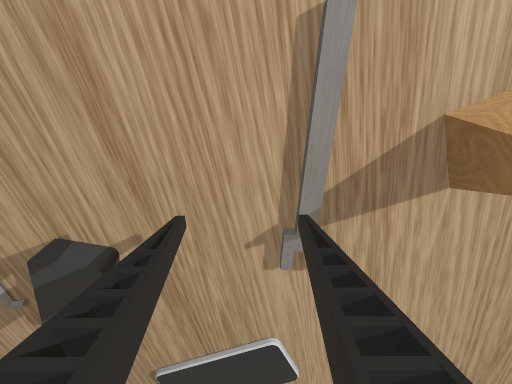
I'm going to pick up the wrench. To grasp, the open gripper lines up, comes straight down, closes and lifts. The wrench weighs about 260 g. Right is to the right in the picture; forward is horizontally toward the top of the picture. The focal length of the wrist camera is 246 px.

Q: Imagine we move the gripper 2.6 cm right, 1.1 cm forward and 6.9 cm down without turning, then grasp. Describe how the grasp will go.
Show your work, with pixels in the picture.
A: Open fingertips: (246, 156) and (322, 155)
Their height above the table: 0.3 cm
Way in: a finger hits the wrench at (323, 162).
Answer: A finger hits the wrench on the way in.

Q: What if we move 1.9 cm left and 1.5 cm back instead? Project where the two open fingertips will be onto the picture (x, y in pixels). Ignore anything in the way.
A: (152, 246) and (258, 245)

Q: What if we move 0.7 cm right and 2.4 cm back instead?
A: (204, 260) and (308, 259)

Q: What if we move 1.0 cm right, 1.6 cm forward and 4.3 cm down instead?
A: (217, 161) and (306, 160)
